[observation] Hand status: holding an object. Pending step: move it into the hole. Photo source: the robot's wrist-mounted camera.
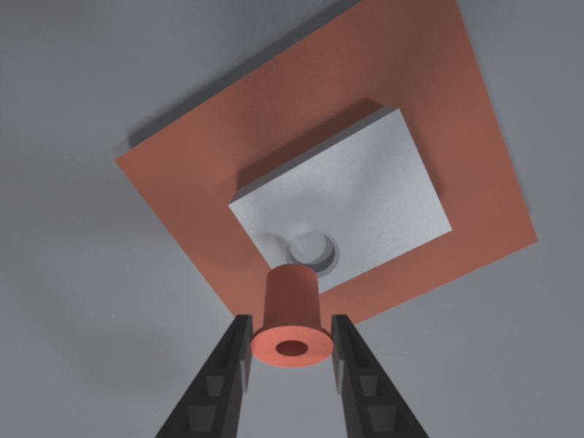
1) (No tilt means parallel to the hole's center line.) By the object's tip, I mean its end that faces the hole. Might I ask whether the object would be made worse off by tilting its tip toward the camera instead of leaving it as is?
Yes
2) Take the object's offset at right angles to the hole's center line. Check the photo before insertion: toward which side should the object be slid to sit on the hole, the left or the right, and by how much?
The right, 10 mm
